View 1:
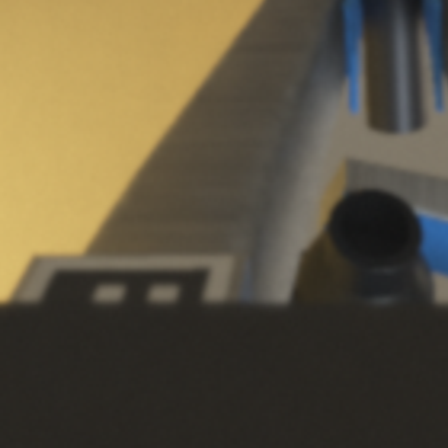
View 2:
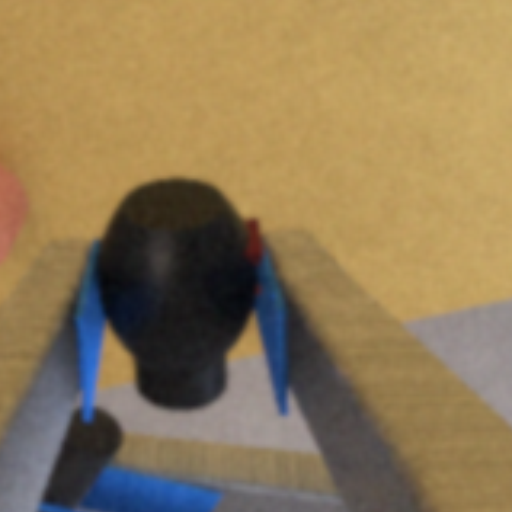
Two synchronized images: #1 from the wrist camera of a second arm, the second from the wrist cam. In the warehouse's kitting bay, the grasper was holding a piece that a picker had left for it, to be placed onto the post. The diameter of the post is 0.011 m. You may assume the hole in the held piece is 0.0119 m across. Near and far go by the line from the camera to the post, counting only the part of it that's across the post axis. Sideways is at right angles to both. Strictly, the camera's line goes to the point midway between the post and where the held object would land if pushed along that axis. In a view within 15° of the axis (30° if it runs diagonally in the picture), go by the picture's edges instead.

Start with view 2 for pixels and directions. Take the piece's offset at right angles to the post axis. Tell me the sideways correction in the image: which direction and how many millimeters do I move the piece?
Left, 7.2 mm
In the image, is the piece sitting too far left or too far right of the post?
Right
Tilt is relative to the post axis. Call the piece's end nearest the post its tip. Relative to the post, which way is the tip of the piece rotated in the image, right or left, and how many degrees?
Right, 29 degrees
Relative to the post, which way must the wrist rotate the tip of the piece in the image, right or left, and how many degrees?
Left, 29 degrees
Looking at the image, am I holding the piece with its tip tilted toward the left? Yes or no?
No
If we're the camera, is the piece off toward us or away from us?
away from us
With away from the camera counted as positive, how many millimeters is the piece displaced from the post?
8.2 mm
